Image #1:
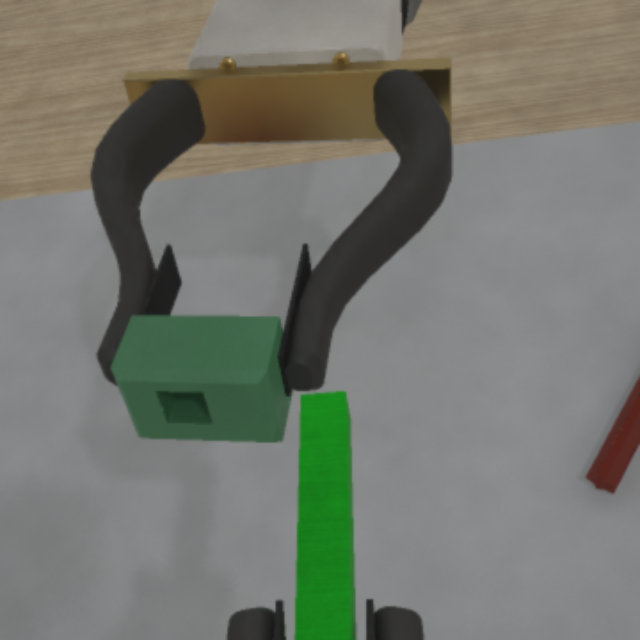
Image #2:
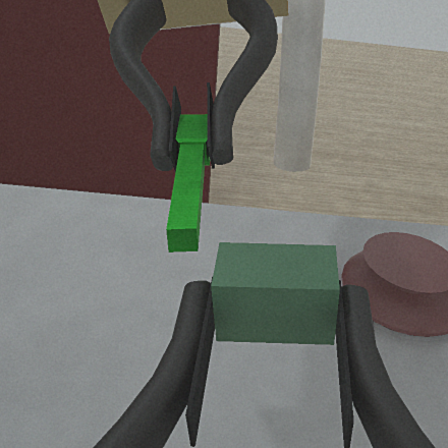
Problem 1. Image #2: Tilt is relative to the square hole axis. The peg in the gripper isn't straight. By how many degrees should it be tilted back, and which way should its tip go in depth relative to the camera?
4°, tip away from the camera
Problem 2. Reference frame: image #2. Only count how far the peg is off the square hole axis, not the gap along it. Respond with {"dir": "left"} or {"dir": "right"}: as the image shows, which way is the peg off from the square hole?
{"dir": "left"}
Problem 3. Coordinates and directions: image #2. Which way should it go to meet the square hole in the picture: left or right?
Right
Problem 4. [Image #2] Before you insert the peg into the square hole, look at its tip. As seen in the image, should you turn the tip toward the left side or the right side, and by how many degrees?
The left side, 6 degrees
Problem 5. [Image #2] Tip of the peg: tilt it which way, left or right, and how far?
6° to the left
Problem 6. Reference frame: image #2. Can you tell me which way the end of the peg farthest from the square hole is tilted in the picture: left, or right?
Left
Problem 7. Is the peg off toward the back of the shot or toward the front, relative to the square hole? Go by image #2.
Toward the front
